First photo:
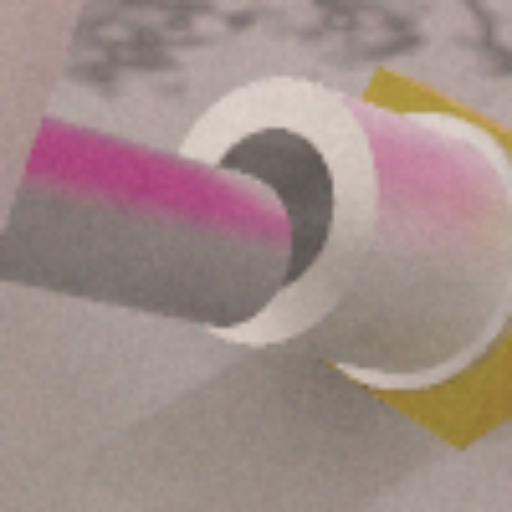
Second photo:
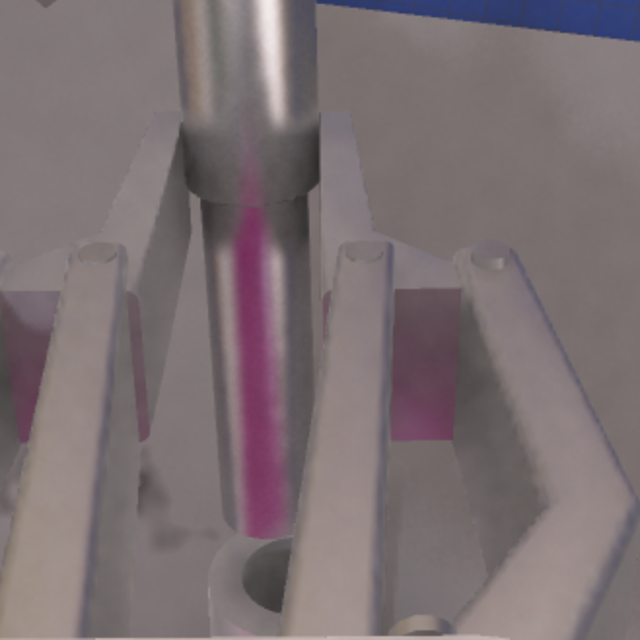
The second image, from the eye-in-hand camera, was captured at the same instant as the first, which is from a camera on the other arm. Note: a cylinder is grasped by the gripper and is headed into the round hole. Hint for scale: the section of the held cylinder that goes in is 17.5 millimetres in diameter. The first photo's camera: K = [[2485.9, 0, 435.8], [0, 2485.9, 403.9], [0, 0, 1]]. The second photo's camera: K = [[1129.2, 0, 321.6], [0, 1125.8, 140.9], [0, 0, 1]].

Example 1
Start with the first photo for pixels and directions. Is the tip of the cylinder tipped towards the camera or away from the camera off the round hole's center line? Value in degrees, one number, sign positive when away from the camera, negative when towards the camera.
1.1
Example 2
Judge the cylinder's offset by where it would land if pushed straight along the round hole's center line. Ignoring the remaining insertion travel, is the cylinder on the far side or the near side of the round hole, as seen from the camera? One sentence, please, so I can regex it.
It is on the near side.
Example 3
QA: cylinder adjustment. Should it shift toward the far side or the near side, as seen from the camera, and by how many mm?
Far side, 4.7 mm
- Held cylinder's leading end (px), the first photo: (228,250)
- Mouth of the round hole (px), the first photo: (265,210)
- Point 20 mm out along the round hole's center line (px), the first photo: (156,179)
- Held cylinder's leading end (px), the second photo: (270,506)
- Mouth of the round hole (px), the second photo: (296,574)
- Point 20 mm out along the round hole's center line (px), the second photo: (294,482)
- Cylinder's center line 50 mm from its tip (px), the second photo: (257,259)
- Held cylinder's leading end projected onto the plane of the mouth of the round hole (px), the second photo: (271,553)
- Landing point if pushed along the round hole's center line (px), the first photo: (284,264)
